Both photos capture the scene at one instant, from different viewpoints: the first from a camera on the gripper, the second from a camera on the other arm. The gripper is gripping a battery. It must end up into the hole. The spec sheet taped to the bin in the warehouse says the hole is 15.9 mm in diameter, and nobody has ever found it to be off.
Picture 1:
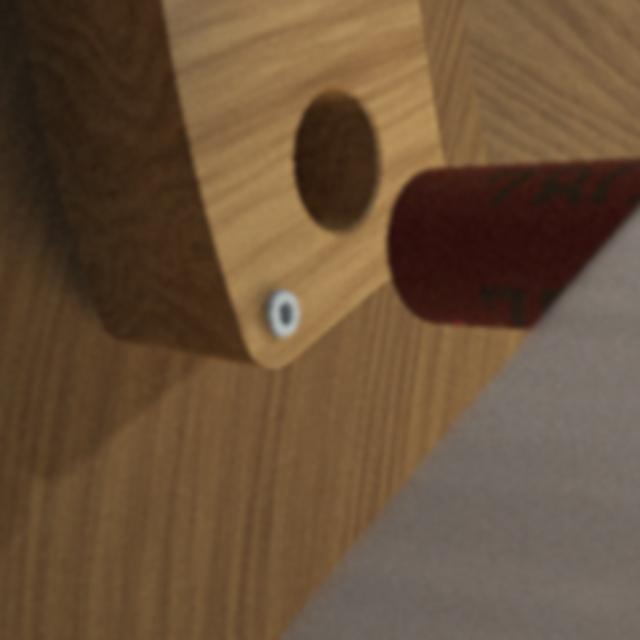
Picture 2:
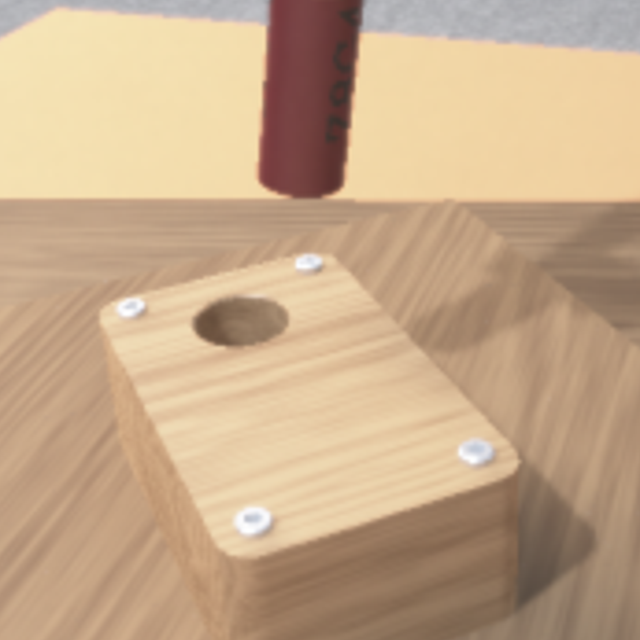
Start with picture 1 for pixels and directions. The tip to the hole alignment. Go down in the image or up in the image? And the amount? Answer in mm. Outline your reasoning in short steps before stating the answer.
Tip at (435, 245), hole at (340, 160)
Gap along the axis ≈ 20.7 mm
Pushed straight in, it lands at (275, 238)
Its miss has a component of 79.3 px down in the image
Scale that way ≈ 9.47 px/mm
Offset = 79.3 / 9.47 = 8.4 mm
Answer: up, 8.4 mm

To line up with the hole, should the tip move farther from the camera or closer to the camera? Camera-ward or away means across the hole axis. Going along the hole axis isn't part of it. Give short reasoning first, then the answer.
Picture 1: tip at (435, 245), hole at (340, 160)
Picture 2: tip at (300, 180), hole at (242, 319)
Let g be the gap along the axis, d the offset away from picture 1's camera, and s the offset downward in picture 1
s ≈ 8.4 mm
In picture 1 it looks 8.7 mm out along the axis: 0.78 g + 0.63 d - 0.03 s = 8.7
In picture 2 it looks 11.8 mm across the axis (right is positive): -1.0 d + 0.08 s = 11.8
Solving: g = 20.5 mm, d = -11.1 mm
Answer: farther

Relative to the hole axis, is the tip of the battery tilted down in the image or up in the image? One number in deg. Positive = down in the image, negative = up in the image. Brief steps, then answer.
Tip at (435, 245)
10 mm back along its center line: (521, 246)
If it were straight, that would be at (529, 248)
The difference has a component of 2.9 px up in the image
At about 11.58 px/mm, that's 2.9 / 11.58 = 0.3 mm
Its rear end leans asin(0.3 / 10) = 2° that way, so its tip points down in the image
Answer: 2

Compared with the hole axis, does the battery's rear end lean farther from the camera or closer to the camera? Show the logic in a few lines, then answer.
If it were straight, the battery would be seen about 57° from end-on
It's seen about 49° from end-on
Its rear end leans 57 - 49 = 8° closer to the camera, so its tip points farther from the camera
Answer: closer
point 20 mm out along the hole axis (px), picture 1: (488, 159)
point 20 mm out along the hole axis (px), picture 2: (230, 211)
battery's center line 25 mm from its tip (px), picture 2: (313, 35)
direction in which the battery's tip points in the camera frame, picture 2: [-0.07, 0.87, 0.49]
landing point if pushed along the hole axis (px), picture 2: (308, 289)
